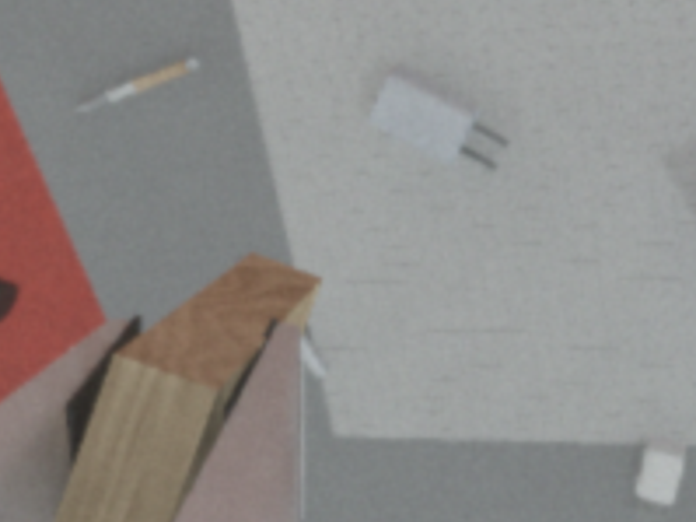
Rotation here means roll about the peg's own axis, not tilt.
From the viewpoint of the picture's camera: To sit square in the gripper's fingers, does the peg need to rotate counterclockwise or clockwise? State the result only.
counterclockwise

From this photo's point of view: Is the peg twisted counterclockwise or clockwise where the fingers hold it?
clockwise
